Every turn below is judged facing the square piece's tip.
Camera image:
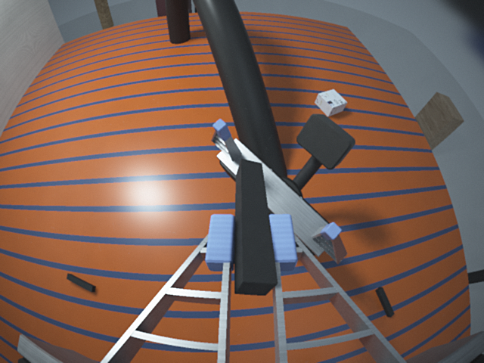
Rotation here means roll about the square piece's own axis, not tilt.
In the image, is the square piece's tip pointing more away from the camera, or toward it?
away

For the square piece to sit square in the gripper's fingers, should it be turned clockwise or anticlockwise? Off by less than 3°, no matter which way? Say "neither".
clockwise
